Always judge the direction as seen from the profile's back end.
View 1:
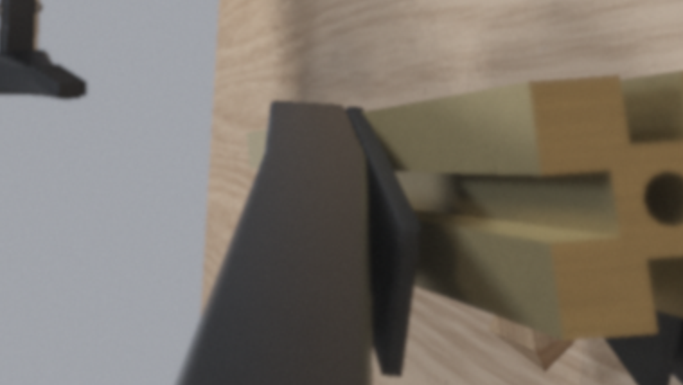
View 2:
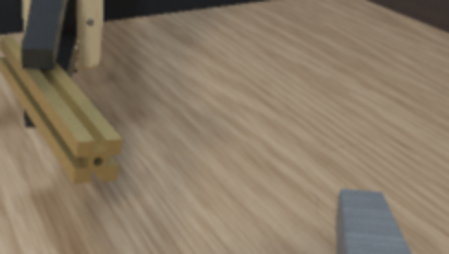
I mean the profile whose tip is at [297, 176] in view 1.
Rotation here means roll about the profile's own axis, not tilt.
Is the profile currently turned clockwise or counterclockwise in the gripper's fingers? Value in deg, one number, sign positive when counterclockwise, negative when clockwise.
8.2
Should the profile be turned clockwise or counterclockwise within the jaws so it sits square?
Clockwise
